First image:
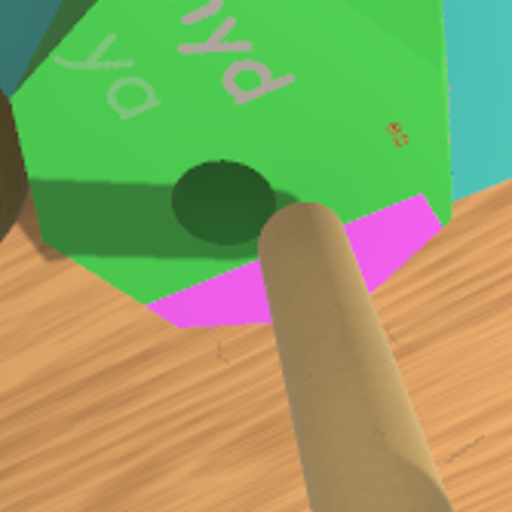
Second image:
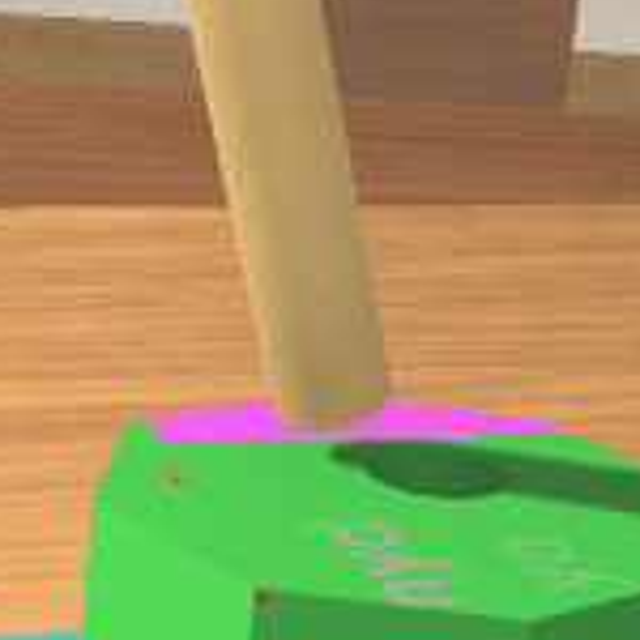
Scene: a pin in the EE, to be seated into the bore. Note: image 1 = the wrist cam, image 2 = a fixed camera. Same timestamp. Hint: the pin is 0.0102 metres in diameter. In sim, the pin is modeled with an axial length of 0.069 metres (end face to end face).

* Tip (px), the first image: (302, 245)
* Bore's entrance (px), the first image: (224, 203)
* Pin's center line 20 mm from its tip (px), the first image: (327, 331)
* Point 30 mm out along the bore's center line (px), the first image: (175, 418)
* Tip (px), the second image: (333, 395)
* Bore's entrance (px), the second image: (437, 472)
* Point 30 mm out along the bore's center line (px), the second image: (478, 125)
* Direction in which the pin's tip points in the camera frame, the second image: [0.16, 0.82, 0.55]
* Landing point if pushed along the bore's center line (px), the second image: (327, 450)
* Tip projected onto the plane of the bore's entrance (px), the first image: (306, 215)

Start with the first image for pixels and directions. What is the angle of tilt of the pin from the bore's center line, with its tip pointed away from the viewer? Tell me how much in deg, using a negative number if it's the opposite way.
+20

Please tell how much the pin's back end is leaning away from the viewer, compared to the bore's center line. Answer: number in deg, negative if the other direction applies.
-20

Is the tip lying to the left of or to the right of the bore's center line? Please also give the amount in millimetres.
9.9 mm right

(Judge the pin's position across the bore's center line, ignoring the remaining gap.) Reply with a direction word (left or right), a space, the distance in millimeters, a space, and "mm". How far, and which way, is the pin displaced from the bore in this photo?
right 9.9 mm

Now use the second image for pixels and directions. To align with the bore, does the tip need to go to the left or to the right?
Right

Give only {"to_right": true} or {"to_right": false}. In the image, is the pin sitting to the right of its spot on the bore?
{"to_right": false}
